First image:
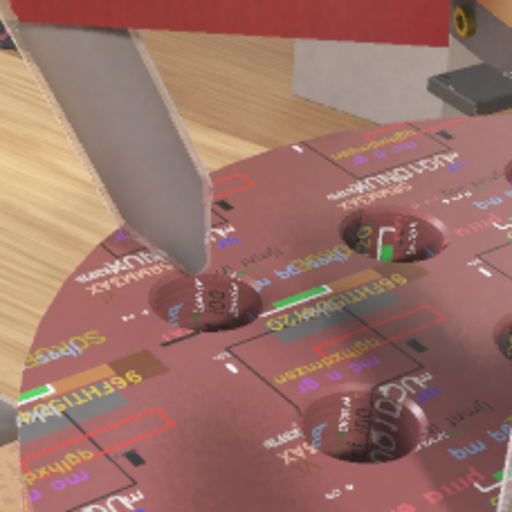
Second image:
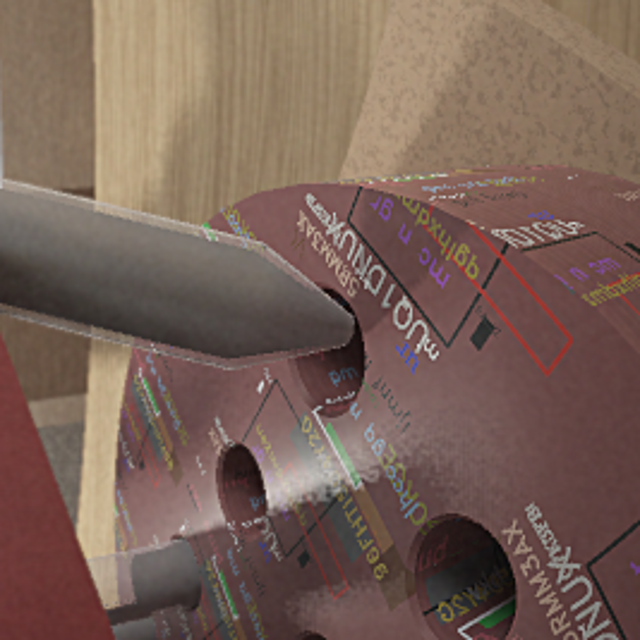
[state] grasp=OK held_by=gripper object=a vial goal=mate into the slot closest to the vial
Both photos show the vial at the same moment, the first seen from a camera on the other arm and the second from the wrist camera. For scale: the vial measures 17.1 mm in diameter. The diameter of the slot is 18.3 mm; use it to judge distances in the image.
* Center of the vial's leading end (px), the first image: [198, 267]
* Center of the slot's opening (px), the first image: [208, 298]
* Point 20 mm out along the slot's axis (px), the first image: [211, 192]
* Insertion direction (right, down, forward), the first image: [-0.04, 0.81, 0.58]
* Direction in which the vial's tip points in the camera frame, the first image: [0.35, 0.65, 0.68]
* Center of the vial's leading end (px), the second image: [346, 330]
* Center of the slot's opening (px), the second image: [322, 350]
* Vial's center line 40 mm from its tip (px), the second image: [65, 261]
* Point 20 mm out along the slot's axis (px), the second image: [204, 374]
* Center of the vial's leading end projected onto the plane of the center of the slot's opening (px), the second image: [352, 329]
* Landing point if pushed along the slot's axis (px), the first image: [197, 272]

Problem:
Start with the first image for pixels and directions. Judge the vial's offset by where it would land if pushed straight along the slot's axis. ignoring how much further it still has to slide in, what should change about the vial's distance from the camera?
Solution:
make it closer

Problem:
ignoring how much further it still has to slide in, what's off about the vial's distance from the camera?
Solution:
it's too far

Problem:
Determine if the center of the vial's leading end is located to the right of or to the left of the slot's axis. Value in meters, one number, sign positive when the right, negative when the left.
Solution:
-0.0019

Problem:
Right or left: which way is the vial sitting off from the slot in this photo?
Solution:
left

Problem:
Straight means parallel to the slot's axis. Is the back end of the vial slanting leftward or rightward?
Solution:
It slants leftward.

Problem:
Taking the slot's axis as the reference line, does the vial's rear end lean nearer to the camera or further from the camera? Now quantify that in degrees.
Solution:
Nearer, 11 deg
